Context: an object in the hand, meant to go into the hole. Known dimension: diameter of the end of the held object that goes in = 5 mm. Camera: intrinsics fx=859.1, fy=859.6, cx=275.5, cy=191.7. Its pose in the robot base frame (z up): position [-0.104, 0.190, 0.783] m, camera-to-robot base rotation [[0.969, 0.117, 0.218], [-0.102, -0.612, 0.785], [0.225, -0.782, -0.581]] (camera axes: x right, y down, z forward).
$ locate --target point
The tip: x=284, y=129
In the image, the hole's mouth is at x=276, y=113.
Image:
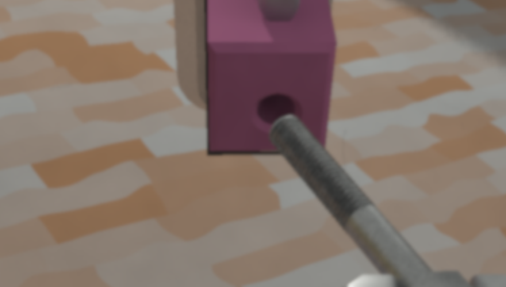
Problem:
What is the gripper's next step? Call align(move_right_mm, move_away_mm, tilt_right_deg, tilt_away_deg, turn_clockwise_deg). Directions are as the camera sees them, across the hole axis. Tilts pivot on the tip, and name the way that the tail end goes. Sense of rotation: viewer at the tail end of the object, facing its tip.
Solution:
align(-0.8, 2.9, -25, -3, 0)
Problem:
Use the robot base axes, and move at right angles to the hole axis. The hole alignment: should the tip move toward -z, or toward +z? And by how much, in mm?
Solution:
-z, 3.0 mm
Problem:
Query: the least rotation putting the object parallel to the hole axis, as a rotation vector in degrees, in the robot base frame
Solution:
[6, 3, -25]
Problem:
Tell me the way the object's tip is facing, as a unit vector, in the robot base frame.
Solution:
[-0.40, 0.91, 0.01]
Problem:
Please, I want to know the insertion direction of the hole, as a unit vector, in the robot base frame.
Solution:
[0.01, 0.99, 0.12]
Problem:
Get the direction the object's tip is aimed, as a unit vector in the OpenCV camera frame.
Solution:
[-0.48, -0.62, 0.62]
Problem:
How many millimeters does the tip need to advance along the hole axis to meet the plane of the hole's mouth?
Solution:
7.0 mm
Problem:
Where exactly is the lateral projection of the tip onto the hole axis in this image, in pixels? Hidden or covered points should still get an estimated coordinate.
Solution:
x=279, y=145
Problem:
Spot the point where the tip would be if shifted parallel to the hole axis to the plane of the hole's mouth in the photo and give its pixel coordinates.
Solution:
x=280, y=97
